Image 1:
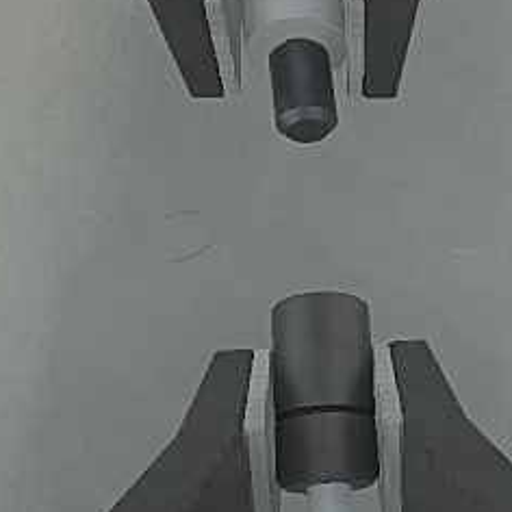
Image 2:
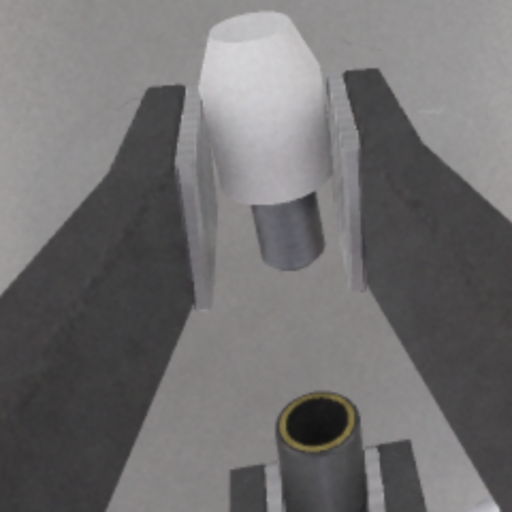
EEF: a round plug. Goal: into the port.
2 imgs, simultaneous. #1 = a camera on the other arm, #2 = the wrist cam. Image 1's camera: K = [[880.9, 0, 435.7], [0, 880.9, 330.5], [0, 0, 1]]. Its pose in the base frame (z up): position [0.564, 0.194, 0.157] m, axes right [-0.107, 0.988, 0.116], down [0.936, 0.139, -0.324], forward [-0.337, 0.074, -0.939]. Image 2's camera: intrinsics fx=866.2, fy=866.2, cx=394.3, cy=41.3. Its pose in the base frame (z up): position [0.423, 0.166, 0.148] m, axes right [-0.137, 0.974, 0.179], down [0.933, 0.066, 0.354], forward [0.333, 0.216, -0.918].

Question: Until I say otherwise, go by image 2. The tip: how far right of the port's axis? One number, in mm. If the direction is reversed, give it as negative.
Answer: -0.5

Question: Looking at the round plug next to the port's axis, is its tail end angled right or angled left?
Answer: Left

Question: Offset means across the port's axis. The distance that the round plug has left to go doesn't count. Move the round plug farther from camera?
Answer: No

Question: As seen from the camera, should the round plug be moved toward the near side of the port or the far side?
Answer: near
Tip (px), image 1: (308, 131)
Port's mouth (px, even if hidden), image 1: (320, 308)
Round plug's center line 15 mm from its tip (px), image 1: (297, 45)
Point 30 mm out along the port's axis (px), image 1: (310, 115)
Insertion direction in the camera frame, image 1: [0.09, 0.95, -0.31]
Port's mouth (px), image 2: (317, 421)
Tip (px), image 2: (294, 257)
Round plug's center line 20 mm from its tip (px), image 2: (270, 134)
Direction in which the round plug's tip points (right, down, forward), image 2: [0.12, 0.92, 0.38]
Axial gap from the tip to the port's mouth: 28.6 mm
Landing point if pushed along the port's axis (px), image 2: (312, 411)
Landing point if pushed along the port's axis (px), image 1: (316, 314)
